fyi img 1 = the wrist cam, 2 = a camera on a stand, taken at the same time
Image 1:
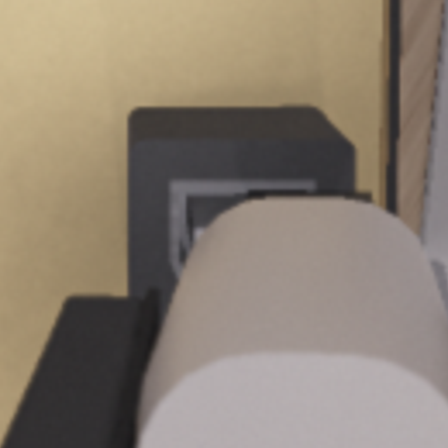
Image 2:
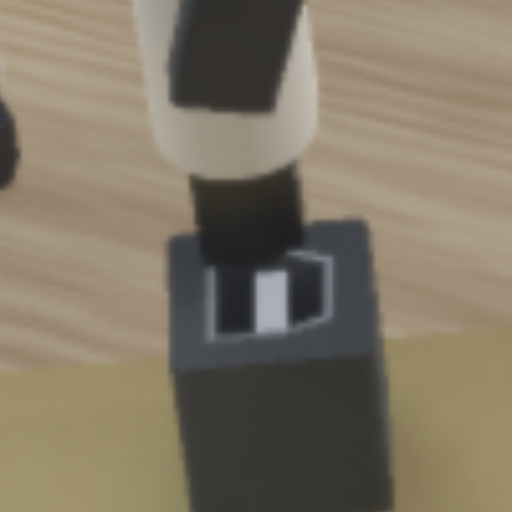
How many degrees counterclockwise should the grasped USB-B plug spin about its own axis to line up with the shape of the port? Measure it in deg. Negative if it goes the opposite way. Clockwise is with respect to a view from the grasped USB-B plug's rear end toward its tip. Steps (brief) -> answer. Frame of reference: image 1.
Across its tip, its midline runs from (247, 244) to (370, 246)
Matched to the port, that would run from (247, 244) to (370, 246)
So it's rolled about 0°
Answer: 0

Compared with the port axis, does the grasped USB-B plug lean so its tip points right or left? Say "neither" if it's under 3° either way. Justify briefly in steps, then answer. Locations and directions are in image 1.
Tip at (308, 245)
30 mm back along its center line: (306, 406)
If it were straight, that would be at (397, 407)
The difference has a component of 90.1 px left
At about 22.31 px/mm, that's 90.1 / 22.31 = 4.0 mm
Its rear end leans asin(4.0 / 30) = 8° that way, so its tip points right
Answer: right

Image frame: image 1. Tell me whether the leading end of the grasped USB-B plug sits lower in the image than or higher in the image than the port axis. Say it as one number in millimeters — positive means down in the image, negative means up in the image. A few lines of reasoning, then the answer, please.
Tip at (308, 245), port at (243, 246)
Gap along the axis ≈ 3.1 mm
Pushed straight in, it lands at (302, 234)
Its miss has a component of 11.2 px up in the image
Scale that way ≈ 14.68 px/mm
Offset = 11.2 / 14.68 = 0.8 mm
Answer: -0.8
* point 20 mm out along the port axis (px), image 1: (275, 337)
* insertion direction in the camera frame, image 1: [-0.10, -0.09, 0.99]
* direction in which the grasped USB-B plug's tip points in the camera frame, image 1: [0.04, -0.09, 1.00]
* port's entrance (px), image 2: (269, 293)
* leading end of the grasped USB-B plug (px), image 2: (253, 225)
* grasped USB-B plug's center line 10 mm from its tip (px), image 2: (238, 129)
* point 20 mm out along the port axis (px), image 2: (240, 74)
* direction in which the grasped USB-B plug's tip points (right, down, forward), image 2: [0.00, 0.67, 0.75]
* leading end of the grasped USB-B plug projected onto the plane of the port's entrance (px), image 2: (257, 258)

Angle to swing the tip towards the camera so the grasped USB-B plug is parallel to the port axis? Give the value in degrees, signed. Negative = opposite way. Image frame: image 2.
+8

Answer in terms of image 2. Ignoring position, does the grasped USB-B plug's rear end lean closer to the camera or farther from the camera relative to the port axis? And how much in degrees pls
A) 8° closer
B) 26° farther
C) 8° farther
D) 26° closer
A
